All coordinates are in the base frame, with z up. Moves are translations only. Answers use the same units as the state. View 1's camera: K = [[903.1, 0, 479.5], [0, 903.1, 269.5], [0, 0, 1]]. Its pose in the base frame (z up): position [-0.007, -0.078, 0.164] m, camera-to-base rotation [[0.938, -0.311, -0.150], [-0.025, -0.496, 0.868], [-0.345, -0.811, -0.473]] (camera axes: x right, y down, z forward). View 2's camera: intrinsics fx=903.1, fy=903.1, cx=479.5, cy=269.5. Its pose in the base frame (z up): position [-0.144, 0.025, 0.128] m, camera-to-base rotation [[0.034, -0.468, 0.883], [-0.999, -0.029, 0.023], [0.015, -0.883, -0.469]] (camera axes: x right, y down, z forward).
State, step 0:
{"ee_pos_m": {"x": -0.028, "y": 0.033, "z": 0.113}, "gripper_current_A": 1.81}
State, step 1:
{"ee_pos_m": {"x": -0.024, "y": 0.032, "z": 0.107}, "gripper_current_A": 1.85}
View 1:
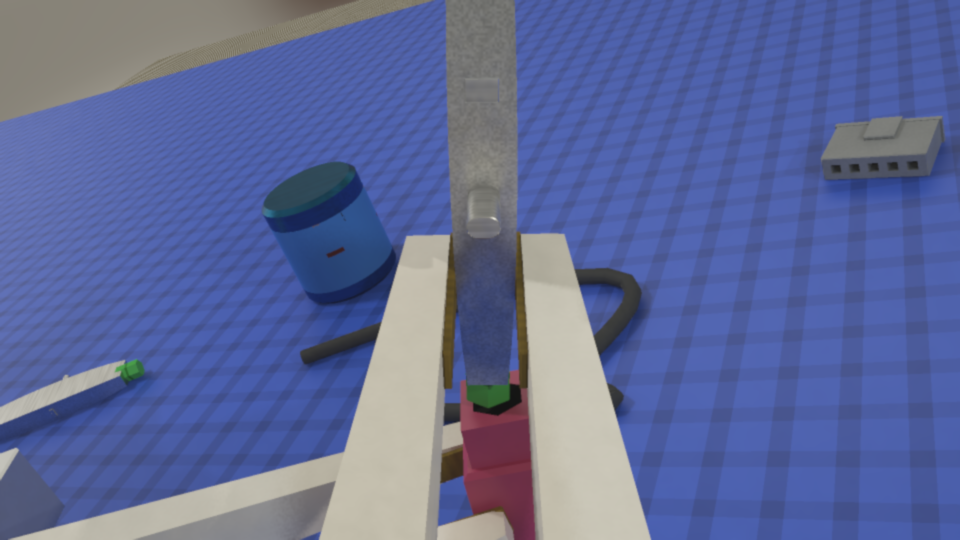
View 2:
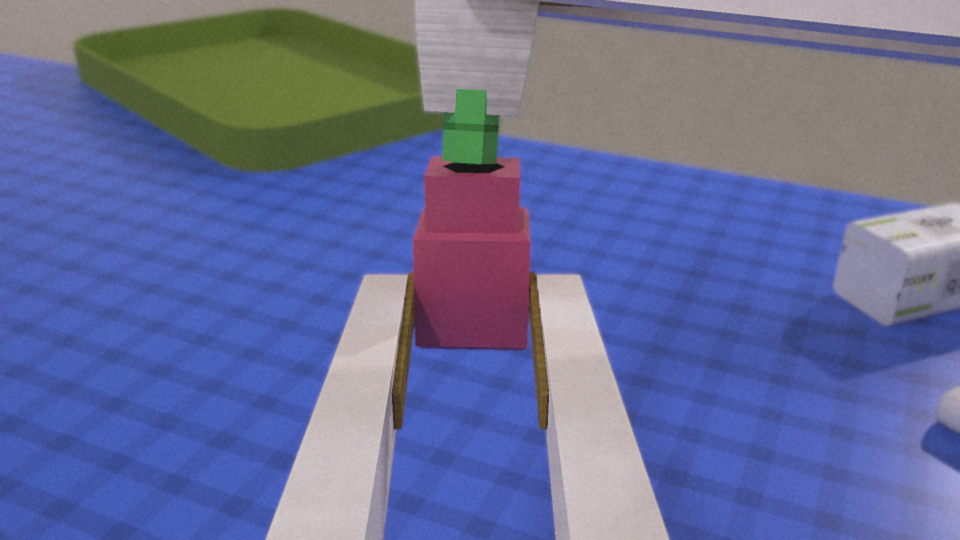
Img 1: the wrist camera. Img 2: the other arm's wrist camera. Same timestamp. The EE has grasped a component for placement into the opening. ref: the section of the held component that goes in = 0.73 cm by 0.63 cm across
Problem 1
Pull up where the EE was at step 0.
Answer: {"x": -0.028, "y": 0.033, "z": 0.113}

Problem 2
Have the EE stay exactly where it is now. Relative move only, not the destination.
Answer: {"x": 0.000, "y": 0.000, "z": 0.000}

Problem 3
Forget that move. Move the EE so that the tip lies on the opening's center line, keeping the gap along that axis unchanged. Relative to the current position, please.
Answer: {"x": 0.001, "y": -0.001, "z": 0.000}

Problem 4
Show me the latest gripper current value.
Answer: 1.85 A
